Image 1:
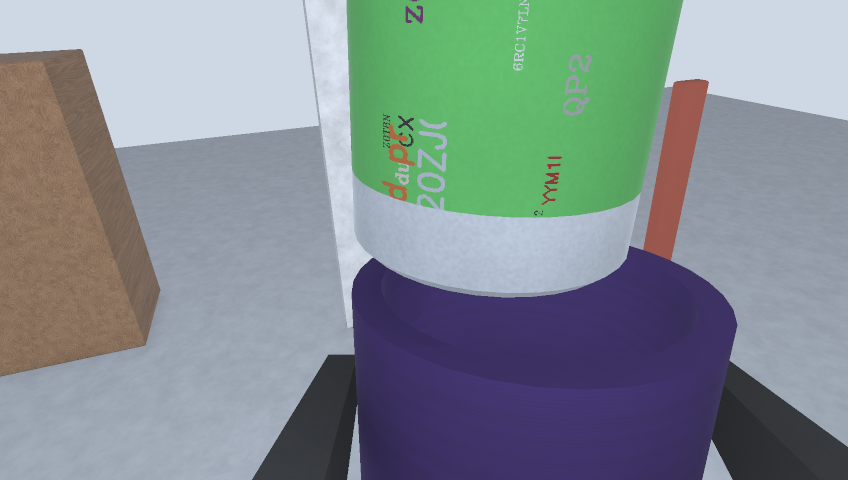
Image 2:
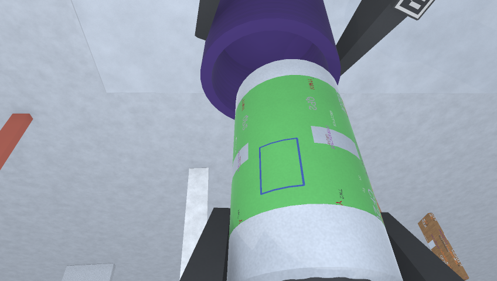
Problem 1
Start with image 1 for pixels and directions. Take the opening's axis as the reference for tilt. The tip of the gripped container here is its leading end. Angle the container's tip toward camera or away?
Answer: toward

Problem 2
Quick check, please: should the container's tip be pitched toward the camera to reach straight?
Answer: Yes

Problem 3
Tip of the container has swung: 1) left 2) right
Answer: 1

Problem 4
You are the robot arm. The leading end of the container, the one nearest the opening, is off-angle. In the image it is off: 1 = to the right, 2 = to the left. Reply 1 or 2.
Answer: 2

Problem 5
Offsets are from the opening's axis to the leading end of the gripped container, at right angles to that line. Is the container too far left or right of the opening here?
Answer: left

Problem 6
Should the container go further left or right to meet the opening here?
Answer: right
